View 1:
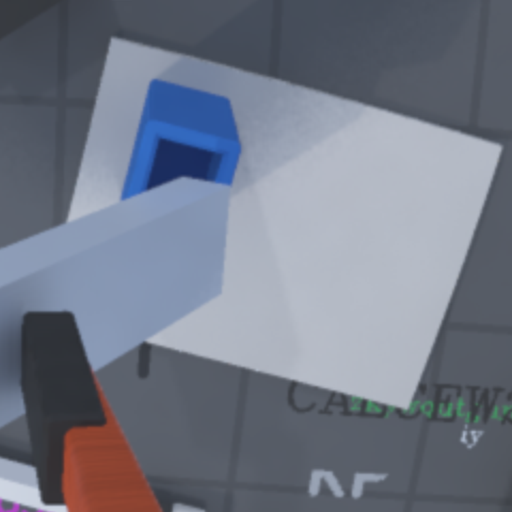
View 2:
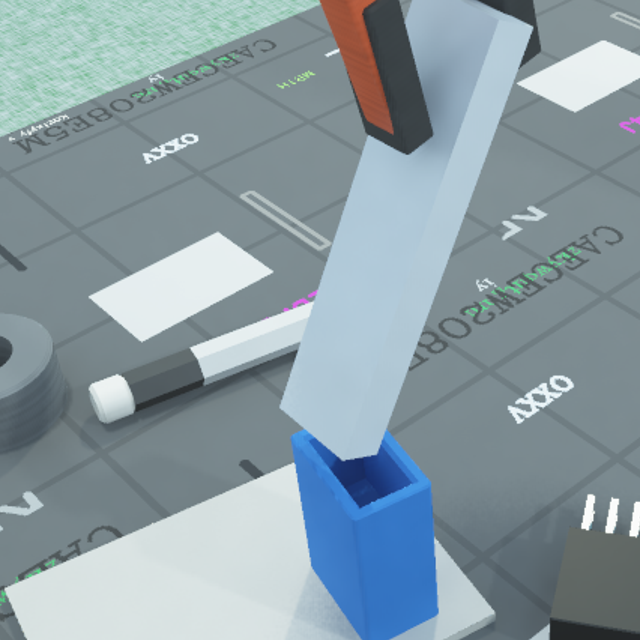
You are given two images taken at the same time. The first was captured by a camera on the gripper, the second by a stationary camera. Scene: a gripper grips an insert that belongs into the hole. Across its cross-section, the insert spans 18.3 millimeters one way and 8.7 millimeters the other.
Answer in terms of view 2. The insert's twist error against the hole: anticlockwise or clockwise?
The twist error is anticlockwise.
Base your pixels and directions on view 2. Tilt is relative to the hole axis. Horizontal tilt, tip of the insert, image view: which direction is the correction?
Right
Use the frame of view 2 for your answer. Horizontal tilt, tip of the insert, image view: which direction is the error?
Left
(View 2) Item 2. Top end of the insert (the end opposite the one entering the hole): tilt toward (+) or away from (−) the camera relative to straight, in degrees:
-15°
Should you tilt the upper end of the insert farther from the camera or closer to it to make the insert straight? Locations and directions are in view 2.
closer
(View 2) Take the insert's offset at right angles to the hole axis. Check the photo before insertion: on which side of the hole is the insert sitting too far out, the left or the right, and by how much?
The left, 5.1 mm
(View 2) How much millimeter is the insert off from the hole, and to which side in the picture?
5.1 mm to the left
